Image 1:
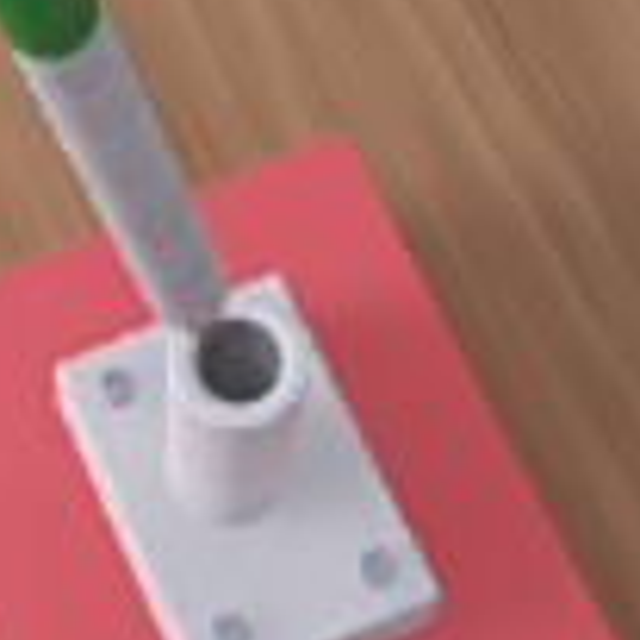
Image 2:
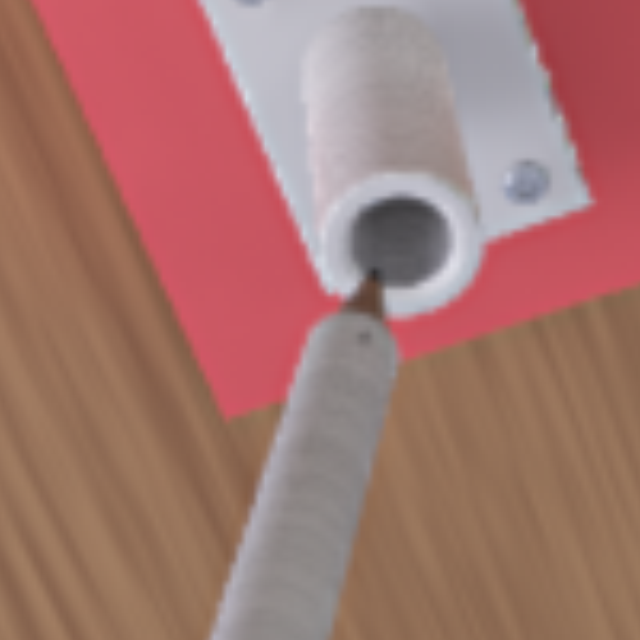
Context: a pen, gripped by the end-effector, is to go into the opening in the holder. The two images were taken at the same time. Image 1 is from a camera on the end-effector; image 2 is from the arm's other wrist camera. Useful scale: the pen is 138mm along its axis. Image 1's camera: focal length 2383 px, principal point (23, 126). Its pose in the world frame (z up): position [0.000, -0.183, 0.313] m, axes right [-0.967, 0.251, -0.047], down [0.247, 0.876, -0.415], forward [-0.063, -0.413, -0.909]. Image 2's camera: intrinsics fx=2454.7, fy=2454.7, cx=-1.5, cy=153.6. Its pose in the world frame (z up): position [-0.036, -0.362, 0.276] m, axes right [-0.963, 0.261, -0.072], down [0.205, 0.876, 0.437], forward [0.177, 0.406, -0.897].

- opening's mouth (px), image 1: (239, 357)
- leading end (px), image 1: (215, 344)
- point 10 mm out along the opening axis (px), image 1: (243, 323)
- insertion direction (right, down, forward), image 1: [0.05, 0.42, 0.91]
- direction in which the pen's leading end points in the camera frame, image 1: [0.24, 0.42, 0.88]
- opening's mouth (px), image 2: (402, 247)
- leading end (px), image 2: (375, 271)
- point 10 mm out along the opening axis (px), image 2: (411, 302)
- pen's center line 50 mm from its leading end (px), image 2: (281, 600)
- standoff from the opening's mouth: 4.4 mm
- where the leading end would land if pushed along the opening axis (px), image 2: (372, 247)
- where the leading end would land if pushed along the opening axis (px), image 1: (214, 359)
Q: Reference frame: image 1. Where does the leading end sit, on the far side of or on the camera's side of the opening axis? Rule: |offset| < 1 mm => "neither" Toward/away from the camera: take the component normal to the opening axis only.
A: neither
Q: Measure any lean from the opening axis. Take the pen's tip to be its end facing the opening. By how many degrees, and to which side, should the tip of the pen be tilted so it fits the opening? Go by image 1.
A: 11.2° to the left
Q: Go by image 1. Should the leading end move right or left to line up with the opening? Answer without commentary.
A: right
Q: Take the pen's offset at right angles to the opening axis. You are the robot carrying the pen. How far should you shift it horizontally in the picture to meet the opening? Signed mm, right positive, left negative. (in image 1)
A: +2.6 mm
